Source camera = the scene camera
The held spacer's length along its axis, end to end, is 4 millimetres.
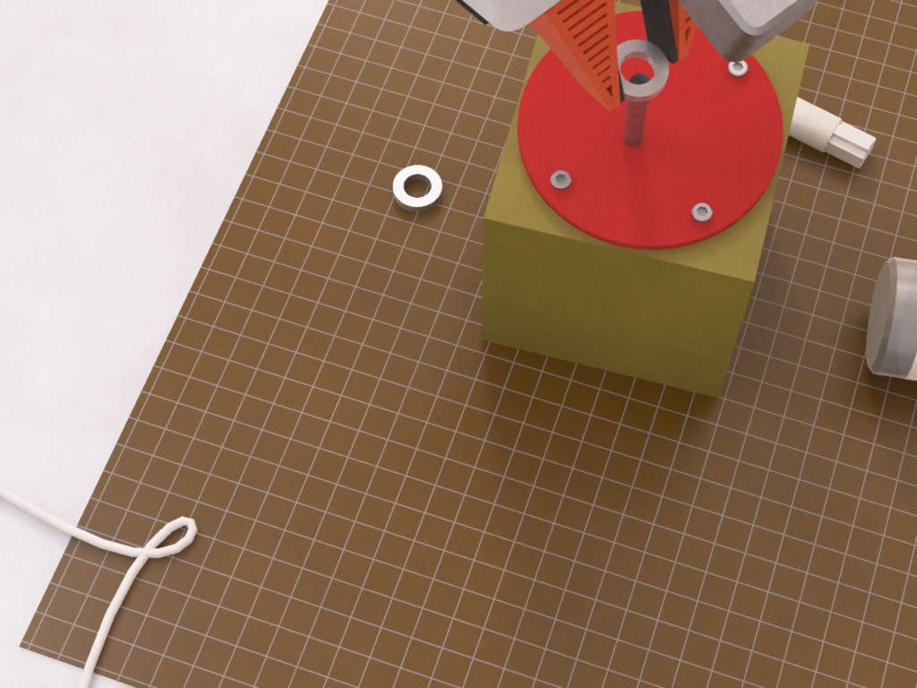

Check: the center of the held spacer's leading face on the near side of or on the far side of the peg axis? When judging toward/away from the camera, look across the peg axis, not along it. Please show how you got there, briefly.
Leading end at (636, 73), peg at (640, 82)
Gap along the axis ≈ 2.4 mm
Pushed straight on, it lands at (635, 77)
Its miss has a component of 4.7 px to the far side
Scale that way ≈ 2.87 px/mm
Offset = 4.7 / 2.87 = 1.6 mm
Final answer: Far side
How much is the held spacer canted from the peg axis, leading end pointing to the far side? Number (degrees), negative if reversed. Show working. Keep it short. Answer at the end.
If it were straight, the held spacer would be seen about 30° from end-on
It's seen about 26° from end-on
Its back end leans 30 - 26 = 4° to the near side, so its leading end points to the far side
Final answer: 4
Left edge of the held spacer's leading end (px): (605, 69)
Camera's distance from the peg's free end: 52.5 cm
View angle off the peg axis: 29°
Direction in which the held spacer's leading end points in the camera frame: [-0.03, 0.27, 0.96]
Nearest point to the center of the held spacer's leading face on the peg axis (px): (640, 79)
